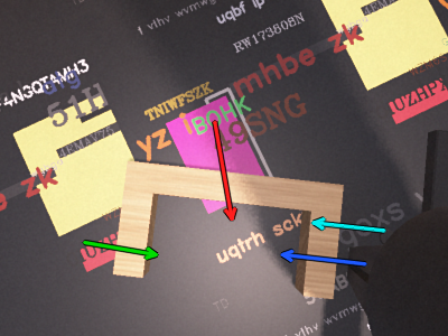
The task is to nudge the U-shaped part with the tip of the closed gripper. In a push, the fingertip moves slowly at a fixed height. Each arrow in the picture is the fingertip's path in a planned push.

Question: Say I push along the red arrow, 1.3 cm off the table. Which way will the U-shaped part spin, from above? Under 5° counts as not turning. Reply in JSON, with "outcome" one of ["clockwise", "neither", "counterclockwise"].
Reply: {"outcome": "neither"}
